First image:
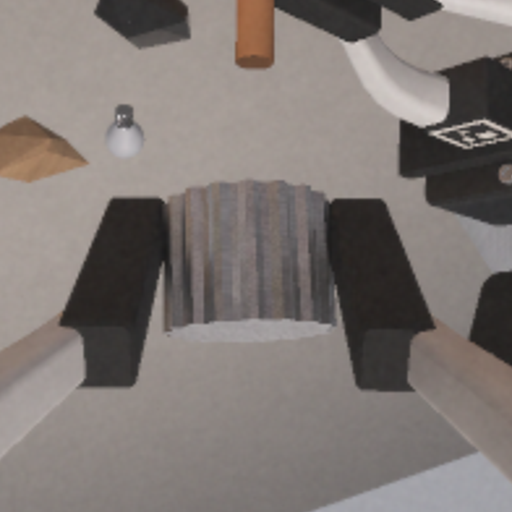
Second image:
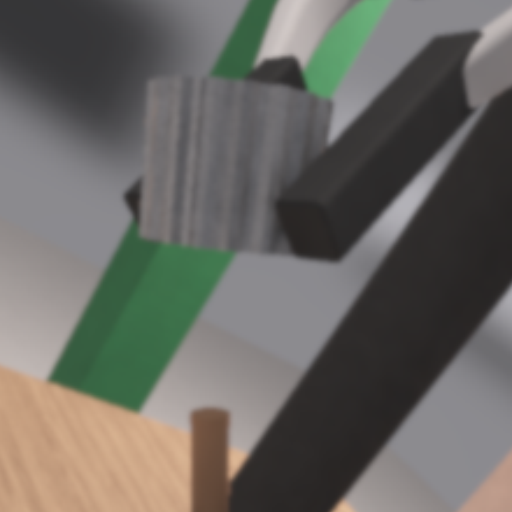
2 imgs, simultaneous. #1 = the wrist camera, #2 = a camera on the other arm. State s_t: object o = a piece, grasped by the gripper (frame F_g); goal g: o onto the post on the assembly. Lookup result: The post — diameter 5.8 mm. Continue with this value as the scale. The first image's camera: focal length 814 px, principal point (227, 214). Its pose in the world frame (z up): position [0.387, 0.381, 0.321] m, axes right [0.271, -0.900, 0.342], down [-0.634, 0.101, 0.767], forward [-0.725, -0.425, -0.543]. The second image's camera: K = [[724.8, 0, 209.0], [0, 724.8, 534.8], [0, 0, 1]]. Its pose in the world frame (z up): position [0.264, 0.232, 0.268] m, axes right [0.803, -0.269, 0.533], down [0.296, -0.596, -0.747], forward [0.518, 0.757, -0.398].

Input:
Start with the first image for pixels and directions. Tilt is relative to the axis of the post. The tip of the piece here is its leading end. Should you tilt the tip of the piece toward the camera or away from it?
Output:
toward

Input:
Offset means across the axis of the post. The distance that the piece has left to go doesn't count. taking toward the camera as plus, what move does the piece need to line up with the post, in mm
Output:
-3.5 mm

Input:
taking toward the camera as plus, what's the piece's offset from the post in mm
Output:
+3.5 mm

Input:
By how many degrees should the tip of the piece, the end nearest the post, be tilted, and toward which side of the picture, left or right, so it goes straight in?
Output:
3° to the right

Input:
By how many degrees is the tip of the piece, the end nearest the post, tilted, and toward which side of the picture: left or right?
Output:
3° to the left

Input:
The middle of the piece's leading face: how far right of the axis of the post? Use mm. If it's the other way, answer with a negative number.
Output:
-1.0
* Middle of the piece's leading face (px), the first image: (245, 205)
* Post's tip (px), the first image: (254, 62)
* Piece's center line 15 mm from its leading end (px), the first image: (249, 310)
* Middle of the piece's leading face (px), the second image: (225, 245)
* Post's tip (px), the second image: (210, 413)
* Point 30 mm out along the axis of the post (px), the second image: (211, 185)
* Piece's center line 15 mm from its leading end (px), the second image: (238, 119)
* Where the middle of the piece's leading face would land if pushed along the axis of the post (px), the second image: (223, 407)
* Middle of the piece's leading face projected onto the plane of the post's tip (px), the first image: (248, 53)
